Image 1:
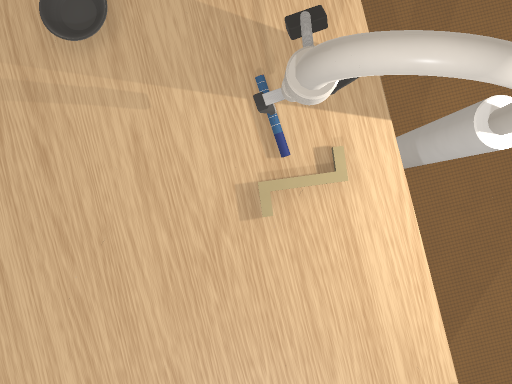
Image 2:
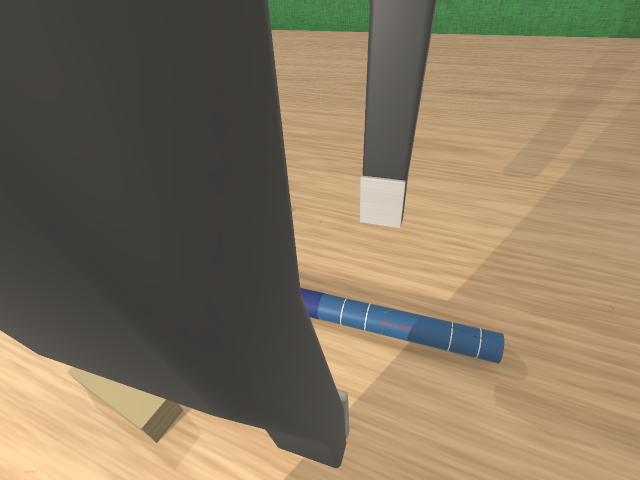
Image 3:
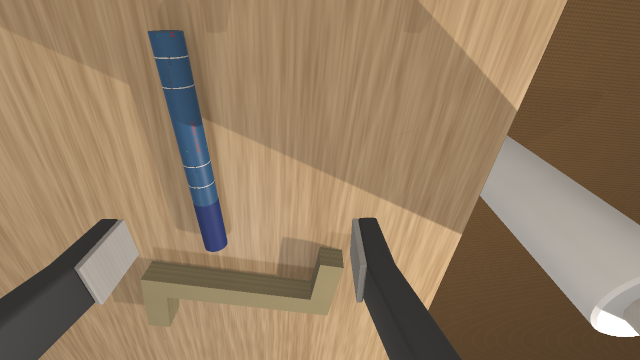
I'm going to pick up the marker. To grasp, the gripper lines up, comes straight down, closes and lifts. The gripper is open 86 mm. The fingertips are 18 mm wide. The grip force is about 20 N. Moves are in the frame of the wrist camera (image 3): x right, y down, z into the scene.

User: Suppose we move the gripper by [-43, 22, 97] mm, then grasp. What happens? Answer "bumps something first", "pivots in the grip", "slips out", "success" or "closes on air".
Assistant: success
